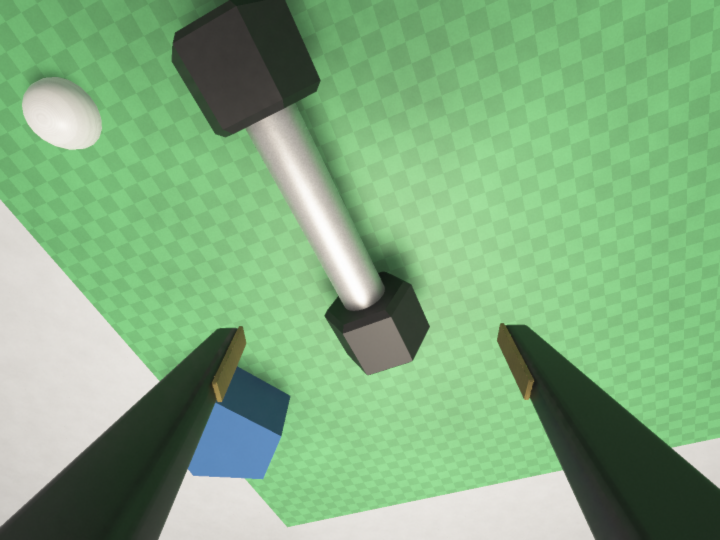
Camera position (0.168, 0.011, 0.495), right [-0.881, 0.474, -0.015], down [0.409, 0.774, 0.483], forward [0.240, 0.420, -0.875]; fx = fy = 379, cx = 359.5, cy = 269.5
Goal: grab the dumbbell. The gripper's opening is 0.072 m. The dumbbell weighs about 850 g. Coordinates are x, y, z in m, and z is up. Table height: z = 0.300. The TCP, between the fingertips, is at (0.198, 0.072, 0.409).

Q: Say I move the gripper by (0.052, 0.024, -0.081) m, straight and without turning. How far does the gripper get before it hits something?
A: About 0.082 m

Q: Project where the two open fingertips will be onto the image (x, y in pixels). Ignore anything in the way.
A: (235, 306) and (370, 305)

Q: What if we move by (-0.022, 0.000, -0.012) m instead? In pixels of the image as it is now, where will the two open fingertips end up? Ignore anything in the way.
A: (316, 281) and (559, 278)

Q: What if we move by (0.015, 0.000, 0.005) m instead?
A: (198, 364) and (452, 362)

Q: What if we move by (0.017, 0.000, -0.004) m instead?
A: (203, 346) and (438, 344)

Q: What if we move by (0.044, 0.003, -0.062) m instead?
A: (209, 290) and (365, 288)

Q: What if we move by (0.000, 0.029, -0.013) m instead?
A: (305, 370) and (513, 368)

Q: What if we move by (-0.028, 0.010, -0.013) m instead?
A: (350, 298) and (586, 295)

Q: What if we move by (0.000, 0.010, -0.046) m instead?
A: (291, 279) and (470, 276)

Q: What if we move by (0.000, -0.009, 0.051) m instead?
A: (119, 495) and (578, 495)
